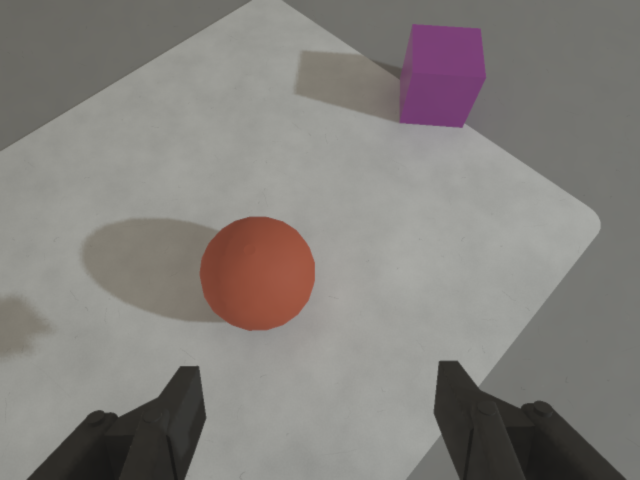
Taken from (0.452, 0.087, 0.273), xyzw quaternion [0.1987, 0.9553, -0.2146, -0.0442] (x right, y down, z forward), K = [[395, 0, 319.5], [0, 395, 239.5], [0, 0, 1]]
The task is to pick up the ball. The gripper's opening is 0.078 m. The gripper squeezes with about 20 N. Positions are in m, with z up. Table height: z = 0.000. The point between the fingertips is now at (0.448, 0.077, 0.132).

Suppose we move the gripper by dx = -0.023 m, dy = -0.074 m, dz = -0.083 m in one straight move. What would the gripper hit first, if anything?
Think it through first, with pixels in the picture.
Path of the gripper's tip: (319, 390) to (305, 266)
Height above the table: 0.132 m to 0.049 m
After 0.090 m, a finger hits the ball at (237, 300).
Answer: The ball
